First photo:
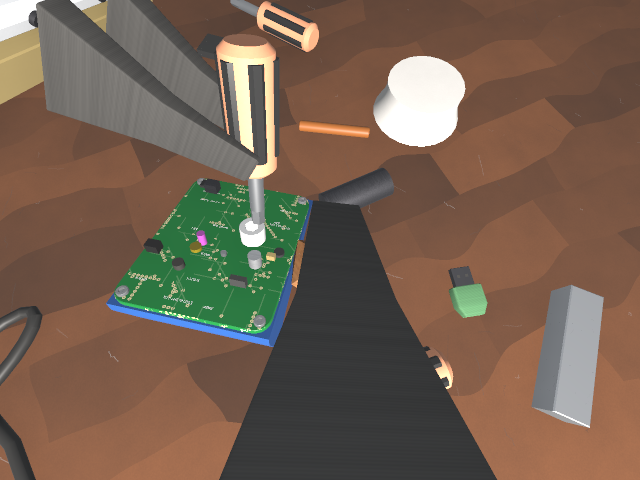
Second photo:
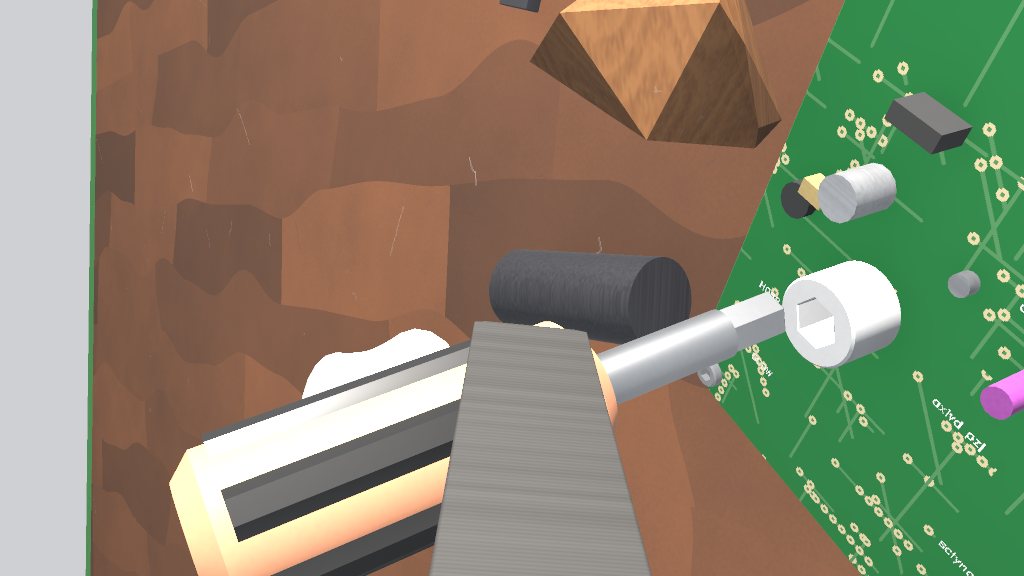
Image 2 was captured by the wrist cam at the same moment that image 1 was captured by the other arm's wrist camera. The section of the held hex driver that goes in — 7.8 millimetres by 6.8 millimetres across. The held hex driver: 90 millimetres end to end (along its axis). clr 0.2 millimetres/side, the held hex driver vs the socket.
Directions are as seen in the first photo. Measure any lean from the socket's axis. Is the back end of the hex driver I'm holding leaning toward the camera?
No.
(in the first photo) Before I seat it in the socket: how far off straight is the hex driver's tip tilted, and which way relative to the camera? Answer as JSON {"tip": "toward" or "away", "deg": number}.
{"tip": "toward", "deg": 3}
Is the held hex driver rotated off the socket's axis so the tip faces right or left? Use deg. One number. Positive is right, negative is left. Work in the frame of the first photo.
-2
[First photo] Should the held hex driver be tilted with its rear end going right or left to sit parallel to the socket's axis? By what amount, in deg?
2 degrees left
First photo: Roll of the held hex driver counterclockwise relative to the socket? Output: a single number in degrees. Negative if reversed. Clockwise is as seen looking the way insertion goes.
0
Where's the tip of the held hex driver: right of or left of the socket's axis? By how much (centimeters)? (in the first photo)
0.4 cm right
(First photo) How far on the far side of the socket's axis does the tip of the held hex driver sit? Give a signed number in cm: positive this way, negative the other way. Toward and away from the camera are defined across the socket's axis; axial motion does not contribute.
-0.2
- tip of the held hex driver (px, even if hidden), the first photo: (258, 221)
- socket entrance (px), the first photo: (252, 226)
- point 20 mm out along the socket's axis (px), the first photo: (248, 200)
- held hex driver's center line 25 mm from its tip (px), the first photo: (255, 185)
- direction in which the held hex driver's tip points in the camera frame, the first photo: [-0.09, 0.70, 0.71]
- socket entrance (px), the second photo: (815, 323)
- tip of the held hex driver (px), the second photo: (771, 313)
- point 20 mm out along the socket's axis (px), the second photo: (716, 360)
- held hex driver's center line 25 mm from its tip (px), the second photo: (640, 366)
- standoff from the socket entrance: 0.5 cm
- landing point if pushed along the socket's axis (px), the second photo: (796, 304)
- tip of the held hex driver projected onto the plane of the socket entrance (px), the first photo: (259, 227)
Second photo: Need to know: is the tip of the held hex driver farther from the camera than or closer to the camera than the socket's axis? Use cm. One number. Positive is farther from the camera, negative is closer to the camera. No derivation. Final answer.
+0.2
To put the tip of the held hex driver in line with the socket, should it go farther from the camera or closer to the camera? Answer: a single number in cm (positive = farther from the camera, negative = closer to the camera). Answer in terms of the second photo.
-0.2
